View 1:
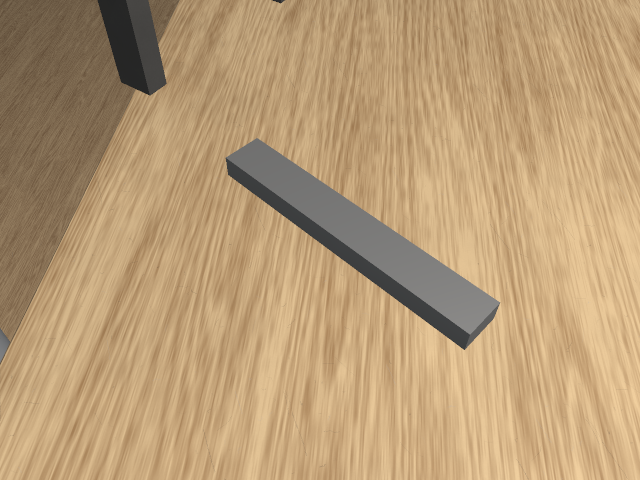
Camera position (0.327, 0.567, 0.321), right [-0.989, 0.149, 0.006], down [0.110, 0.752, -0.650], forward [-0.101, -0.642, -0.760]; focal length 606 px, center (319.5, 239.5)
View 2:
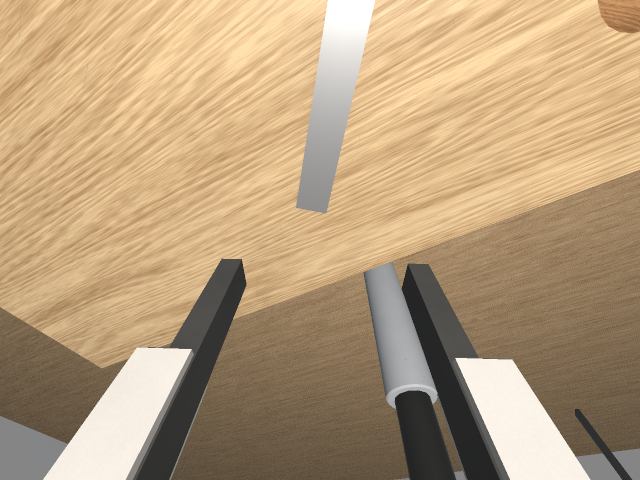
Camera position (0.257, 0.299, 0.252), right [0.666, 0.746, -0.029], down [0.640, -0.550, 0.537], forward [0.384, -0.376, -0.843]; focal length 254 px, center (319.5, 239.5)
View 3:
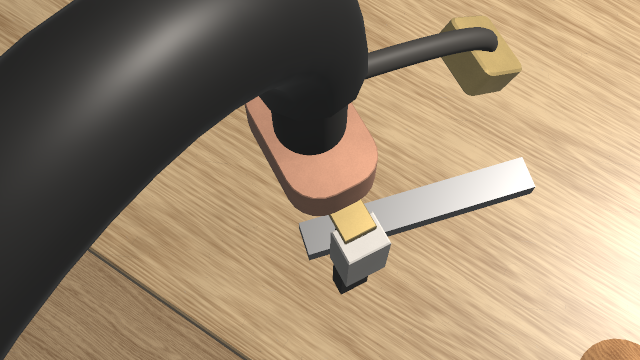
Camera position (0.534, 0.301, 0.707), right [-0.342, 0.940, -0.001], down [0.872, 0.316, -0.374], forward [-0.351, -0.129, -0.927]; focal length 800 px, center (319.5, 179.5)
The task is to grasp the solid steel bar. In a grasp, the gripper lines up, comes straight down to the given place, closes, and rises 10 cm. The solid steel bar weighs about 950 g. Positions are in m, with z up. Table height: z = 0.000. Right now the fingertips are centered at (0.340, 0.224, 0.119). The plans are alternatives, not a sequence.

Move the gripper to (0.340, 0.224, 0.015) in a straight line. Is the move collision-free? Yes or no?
Yes

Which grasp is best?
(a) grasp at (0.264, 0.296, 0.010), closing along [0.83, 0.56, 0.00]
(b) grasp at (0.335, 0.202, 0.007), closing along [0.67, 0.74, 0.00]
(a)

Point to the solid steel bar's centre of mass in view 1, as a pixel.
(348, 231)

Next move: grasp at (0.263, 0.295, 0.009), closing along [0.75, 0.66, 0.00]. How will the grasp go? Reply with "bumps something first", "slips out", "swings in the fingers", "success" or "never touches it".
success

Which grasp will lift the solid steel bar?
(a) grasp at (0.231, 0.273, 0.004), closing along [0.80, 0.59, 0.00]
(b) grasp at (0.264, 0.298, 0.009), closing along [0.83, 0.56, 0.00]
(b)
